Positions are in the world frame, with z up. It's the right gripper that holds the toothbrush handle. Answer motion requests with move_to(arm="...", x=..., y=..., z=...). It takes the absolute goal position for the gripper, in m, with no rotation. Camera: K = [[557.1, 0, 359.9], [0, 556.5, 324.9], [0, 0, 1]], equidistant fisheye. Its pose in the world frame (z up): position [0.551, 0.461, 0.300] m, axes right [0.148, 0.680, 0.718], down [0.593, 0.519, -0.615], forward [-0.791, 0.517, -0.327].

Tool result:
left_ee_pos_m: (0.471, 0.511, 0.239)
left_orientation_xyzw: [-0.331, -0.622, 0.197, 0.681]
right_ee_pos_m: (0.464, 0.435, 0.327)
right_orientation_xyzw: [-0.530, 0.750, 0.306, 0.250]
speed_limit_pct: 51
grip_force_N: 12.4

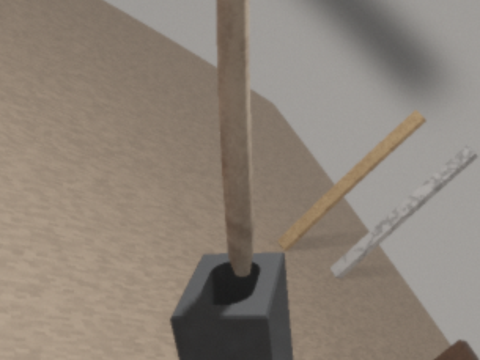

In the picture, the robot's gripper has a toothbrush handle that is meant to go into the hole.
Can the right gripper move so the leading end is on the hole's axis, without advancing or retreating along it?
move_to(arm="right", x=0.468, y=0.433, z=0.326)
